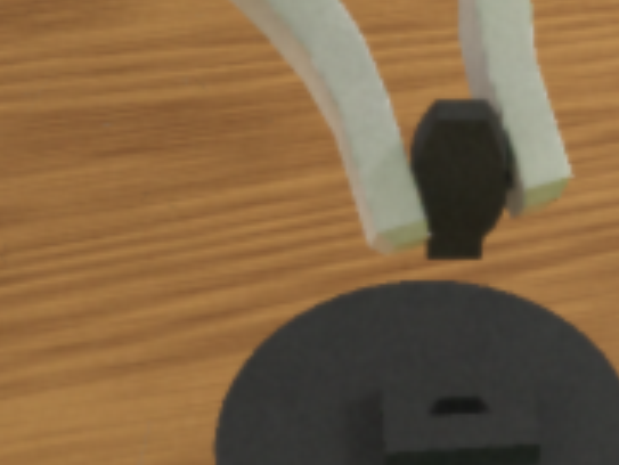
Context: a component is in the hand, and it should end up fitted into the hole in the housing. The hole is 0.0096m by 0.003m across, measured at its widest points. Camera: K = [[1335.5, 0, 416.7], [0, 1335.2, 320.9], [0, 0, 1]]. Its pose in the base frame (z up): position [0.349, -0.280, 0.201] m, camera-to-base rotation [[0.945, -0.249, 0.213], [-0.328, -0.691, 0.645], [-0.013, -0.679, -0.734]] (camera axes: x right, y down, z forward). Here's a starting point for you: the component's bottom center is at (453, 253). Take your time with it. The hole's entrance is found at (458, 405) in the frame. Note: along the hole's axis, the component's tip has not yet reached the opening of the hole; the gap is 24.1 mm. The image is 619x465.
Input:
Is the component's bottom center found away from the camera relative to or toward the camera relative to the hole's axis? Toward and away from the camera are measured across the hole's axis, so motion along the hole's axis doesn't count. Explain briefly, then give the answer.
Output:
Bottom at (453, 253), hole at (458, 405)
Gap along the axis ≈ 24.1 mm
Pushed straight in, it lands at (452, 362)
Its miss has a component of 42.5 px away from the camera
Scale that way ≈ 4.93 px/mm
Offset = 42.5 / 4.93 = 8.6 mm
Answer: Away
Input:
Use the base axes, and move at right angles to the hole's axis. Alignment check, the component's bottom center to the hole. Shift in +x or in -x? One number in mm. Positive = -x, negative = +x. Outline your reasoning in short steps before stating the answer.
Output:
Move right ≈ 1.0 mm, along [0.94, -0.35, 0.00]
Move away from the camera ≈ -8.6 mm, along [0.35, 0.94, 0.00]
x: 1.0 × 0.94 + -8.6 × 0.35 = -2.1 mm
Answer: 2.1
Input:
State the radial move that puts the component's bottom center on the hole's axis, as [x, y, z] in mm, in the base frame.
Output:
[-2.2, -8.4, 0.0]
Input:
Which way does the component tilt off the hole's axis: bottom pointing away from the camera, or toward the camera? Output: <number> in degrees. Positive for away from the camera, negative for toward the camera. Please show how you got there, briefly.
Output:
If it were straight, the component would be seen about 46° from end-on
It's seen about 29° from end-on
Its back end leans 46 - 29 = 17° toward the camera, so its bottom points away from the camera
Answer: 17
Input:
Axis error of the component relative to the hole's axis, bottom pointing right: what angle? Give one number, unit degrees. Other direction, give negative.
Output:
-1
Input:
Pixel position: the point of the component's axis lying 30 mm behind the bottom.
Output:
(460, 135)
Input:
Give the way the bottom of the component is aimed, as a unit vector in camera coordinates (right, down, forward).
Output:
[0.00, 0.44, 0.90]
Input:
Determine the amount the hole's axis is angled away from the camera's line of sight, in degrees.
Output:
39°
